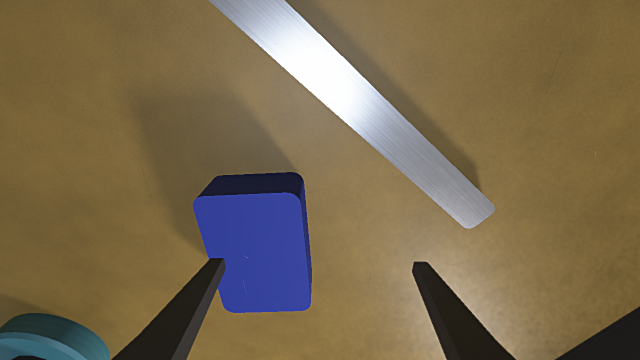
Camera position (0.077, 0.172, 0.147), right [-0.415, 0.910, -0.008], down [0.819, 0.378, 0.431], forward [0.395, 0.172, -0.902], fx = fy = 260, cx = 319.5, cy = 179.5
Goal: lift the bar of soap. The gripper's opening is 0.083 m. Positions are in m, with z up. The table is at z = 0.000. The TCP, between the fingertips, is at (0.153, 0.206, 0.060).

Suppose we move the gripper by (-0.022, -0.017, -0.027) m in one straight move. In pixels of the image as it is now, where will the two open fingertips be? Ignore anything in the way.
(221, 180) and (391, 183)

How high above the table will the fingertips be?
0.033 m

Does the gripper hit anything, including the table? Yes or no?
No
